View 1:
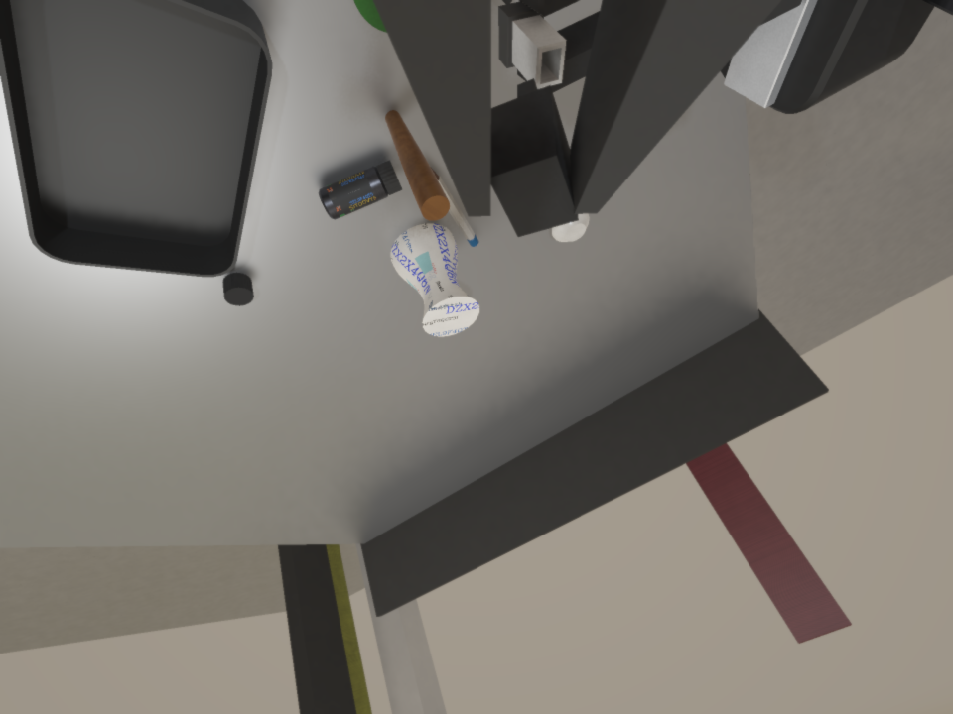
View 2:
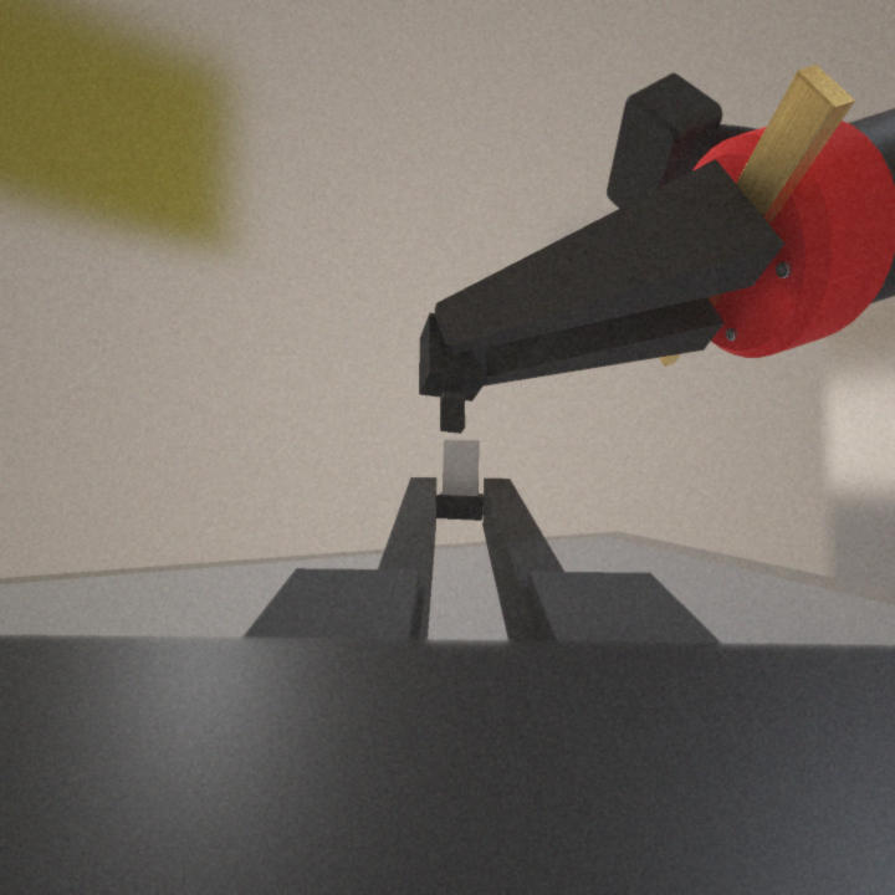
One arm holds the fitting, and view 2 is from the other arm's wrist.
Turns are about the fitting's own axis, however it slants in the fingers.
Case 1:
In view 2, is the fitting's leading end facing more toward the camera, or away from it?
Toward
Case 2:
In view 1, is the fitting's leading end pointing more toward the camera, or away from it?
Away
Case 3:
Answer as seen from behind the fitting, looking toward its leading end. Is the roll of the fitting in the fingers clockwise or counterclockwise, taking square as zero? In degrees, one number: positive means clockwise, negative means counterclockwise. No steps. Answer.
-22
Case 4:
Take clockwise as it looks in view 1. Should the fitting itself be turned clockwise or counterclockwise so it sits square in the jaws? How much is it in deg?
22° clockwise
